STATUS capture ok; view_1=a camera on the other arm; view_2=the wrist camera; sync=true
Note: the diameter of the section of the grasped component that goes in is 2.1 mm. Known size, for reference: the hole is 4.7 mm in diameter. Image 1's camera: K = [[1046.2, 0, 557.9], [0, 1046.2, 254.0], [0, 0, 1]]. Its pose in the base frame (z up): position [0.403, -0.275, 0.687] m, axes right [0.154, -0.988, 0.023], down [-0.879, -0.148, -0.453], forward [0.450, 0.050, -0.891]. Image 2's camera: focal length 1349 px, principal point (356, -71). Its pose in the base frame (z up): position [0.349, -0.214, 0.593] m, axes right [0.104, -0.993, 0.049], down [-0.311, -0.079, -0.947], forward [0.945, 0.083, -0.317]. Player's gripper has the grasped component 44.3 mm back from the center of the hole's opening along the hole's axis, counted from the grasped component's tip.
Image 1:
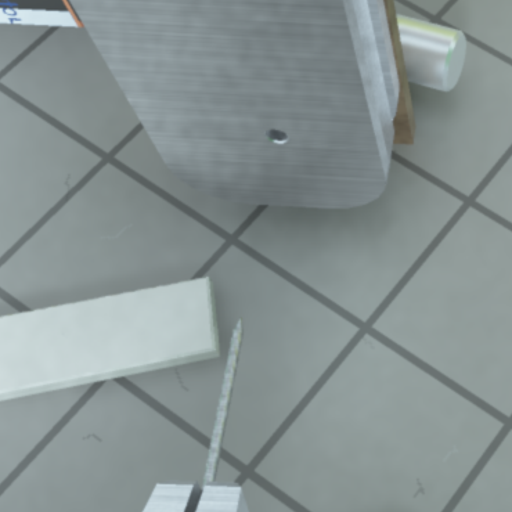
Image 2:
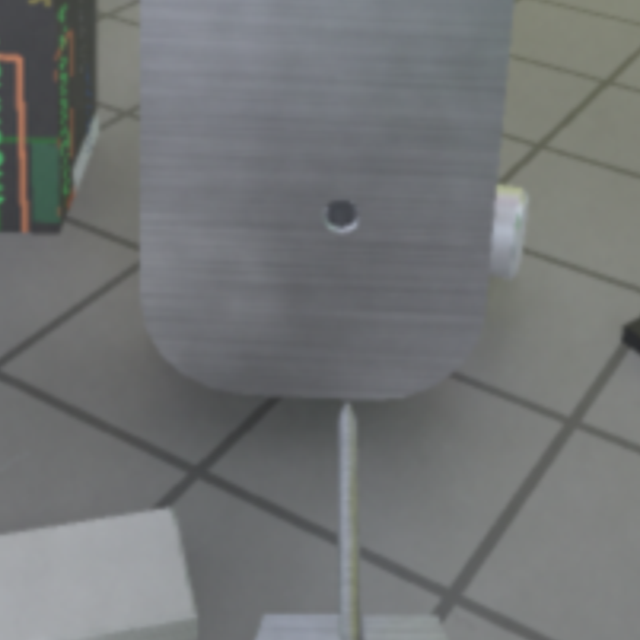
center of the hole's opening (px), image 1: (276, 136)
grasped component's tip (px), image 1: (241, 317)
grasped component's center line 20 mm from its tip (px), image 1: (222, 413)
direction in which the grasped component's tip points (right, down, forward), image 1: [0.04, -0.88, 0.46]
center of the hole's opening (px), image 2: (341, 215)
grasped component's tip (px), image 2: (347, 403)
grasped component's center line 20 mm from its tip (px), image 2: (348, 533)
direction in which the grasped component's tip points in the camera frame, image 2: [-0.01, -0.31, 0.95]
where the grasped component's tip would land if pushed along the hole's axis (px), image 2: (349, 203)
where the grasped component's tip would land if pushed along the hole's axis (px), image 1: (279, 131)
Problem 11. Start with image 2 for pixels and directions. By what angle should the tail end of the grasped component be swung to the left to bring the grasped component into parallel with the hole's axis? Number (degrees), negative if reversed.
1
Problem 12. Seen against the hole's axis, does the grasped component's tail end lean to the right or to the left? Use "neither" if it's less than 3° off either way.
neither
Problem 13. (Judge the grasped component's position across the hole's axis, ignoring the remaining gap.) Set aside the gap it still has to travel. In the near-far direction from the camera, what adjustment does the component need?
Move it farther from the camera.
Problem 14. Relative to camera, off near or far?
Near
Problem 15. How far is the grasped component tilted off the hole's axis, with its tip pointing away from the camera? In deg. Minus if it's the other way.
1
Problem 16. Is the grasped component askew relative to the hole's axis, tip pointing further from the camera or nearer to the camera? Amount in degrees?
1° further
